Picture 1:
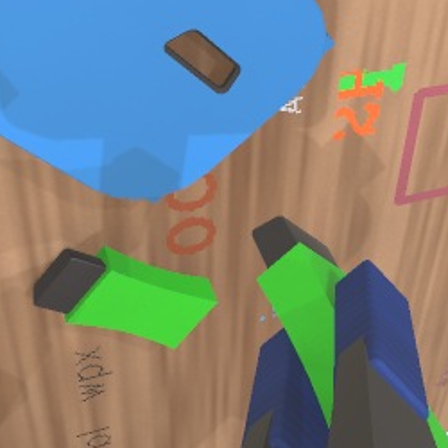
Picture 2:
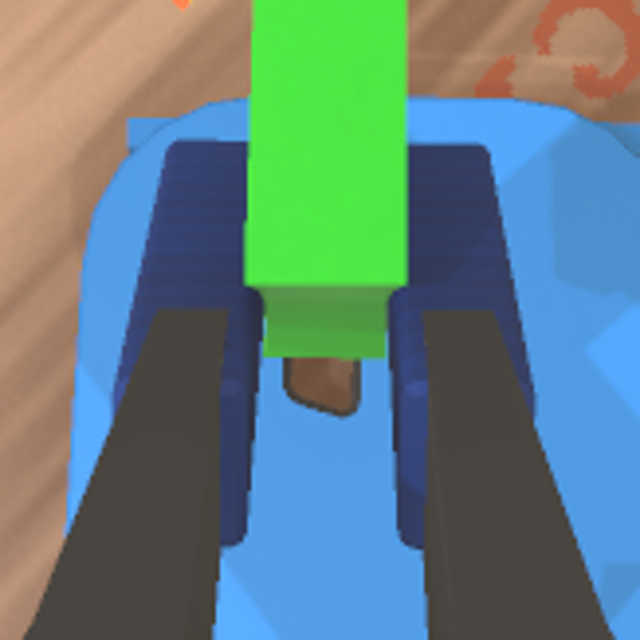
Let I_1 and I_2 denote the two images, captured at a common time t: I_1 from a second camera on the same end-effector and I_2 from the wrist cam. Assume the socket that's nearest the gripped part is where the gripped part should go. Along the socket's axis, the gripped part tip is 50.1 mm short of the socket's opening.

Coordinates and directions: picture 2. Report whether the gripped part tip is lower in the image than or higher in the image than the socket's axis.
lower
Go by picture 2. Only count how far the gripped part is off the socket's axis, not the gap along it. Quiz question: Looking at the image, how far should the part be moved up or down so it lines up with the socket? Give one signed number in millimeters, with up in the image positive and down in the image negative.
+1 mm
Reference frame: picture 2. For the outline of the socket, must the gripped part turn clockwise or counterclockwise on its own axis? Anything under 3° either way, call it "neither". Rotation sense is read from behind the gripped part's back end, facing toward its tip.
neither
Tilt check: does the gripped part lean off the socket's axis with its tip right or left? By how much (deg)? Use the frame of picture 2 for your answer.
0°
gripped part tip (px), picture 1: [292, 241]
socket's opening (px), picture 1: [205, 61]
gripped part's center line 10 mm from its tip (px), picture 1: [317, 289]
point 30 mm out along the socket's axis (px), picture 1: [256, 159]
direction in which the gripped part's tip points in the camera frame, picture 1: [-0.40, -0.61, 0.68]
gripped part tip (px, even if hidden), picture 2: [327, 244]
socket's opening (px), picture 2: [322, 319]
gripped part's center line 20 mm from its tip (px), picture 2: [327, 186]
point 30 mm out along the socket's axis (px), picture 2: [323, 269]
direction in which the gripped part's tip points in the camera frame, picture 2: [-0.02, 0.38, 0.93]
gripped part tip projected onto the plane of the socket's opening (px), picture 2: [325, 335]
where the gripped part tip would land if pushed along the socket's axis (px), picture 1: [199, 58]
